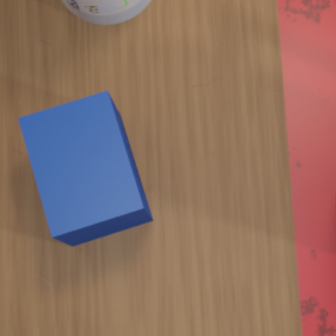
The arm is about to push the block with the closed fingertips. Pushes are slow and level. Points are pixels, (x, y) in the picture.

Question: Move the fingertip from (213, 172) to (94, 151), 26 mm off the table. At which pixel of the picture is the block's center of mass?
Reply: (89, 172)

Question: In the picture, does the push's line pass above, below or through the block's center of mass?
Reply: Above it

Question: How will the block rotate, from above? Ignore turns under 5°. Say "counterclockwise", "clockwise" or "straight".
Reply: counterclockwise
